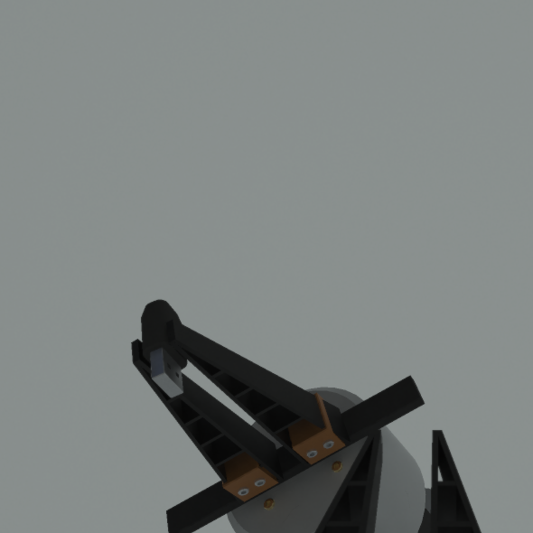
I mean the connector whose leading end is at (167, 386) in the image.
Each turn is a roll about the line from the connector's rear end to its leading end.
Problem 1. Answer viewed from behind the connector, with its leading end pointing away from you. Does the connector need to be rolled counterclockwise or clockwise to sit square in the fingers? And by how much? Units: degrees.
7° clockwise
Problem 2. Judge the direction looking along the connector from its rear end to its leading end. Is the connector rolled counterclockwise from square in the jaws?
yes
